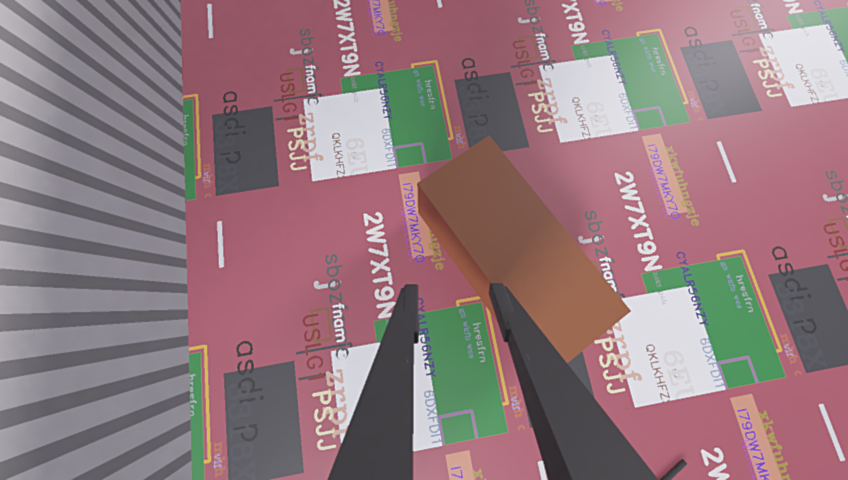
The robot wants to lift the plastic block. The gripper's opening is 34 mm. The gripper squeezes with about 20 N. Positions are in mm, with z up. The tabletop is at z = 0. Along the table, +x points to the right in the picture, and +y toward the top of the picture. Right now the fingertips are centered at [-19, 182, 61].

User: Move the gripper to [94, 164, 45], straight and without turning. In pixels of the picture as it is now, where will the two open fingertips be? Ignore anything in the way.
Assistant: [635, 326] and [699, 325]

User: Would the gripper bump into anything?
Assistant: Yes
